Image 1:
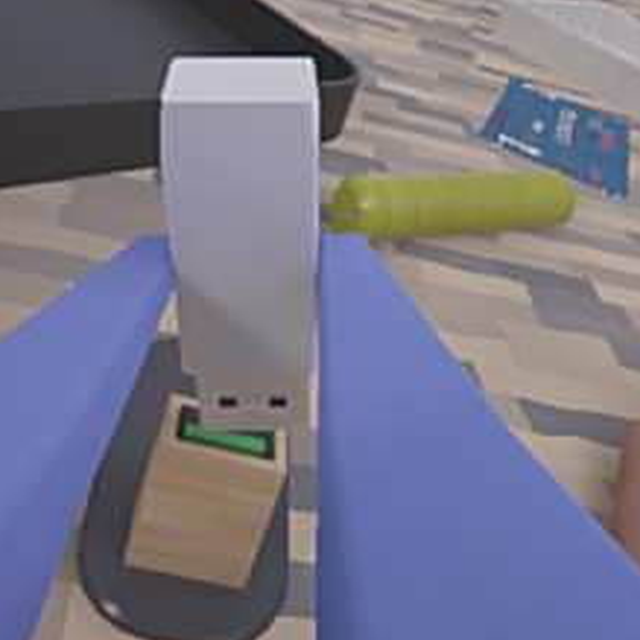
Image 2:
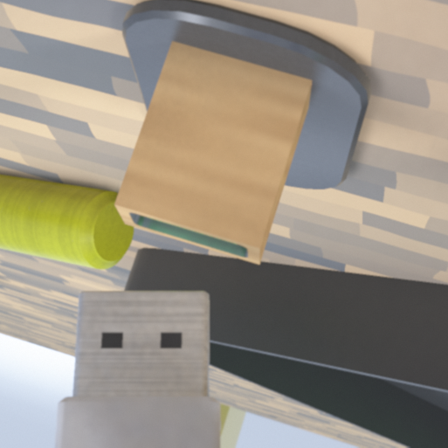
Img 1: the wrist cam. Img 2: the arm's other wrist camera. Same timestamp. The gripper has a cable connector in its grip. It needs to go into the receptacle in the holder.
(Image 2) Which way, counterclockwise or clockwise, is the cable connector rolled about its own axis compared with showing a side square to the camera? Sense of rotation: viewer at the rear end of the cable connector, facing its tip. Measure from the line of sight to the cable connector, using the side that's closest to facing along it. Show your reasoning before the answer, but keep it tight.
Across its tip, its midline runs from (81, 299) to (209, 299)
Square to the camera, that would run from (81, 298) to (209, 301)
So it's rolled about 5° counterclockwise
So: Counterclockwise
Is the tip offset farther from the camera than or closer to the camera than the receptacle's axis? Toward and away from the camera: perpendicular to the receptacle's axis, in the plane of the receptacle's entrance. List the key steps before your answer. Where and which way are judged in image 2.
Image 2: tip at (145, 299), receptacle at (189, 235)
Image 1: tip at (256, 409), receptacle at (227, 432)
Let g be the gap along the axis, d the offset away from image 2's camera, and s the offset to the right in image 2
s ≈ -2.3 mm
In image 2 it looks 7.9 mm out along the axis: 0.98 g + 0.19 d = 7.9
In image 1 it looks 3.5 mm out along the axis: 0.74 g + 0.67 d - 0.03 s = 3.5
Solving: g = 9.0 mm, d = -4.8 mm
So: Closer
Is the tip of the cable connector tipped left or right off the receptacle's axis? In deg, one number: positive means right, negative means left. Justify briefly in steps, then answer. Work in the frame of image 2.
Tip at (145, 299)
10 mm back along its center line: (142, 393)
If it were straight, that would be at (114, 391)
The difference has a component of 26.6 px right
At about 9.78 px/mm, that's 26.6 / 9.78 = 2.7 mm
Its rear end leans asin(2.7 / 10) = 16° that way, so its tip points left
So: -16
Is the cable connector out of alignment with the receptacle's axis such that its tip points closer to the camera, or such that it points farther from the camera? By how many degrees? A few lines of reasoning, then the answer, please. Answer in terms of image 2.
If it were straight, the cable connector would be seen about 83° from end-on
It's seen about 70° from end-on
Its rear end leans 83 - 70 = 13° closer to the camera, so its tip points farther from the camera
So: Farther, 13 degrees
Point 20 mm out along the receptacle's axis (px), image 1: (270, 308)
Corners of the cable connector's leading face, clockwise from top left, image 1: (205, 388), (310, 388), (309, 431), (199, 431)
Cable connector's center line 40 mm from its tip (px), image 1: (243, 155)
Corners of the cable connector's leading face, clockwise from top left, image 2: (77, 289), (209, 289), (209, 309), (85, 309)
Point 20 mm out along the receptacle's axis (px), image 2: (131, 408)
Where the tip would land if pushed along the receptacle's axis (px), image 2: (172, 220)
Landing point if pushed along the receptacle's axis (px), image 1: (236, 465)
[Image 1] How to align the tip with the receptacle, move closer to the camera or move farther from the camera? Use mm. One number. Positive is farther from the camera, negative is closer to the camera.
+4.6
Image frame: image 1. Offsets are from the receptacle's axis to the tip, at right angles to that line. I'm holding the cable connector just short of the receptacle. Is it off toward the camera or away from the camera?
It's off toward the camera.
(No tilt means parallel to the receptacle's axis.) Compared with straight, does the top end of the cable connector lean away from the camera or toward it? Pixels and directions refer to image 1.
toward
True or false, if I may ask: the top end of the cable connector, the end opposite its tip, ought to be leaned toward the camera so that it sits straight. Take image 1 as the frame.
False
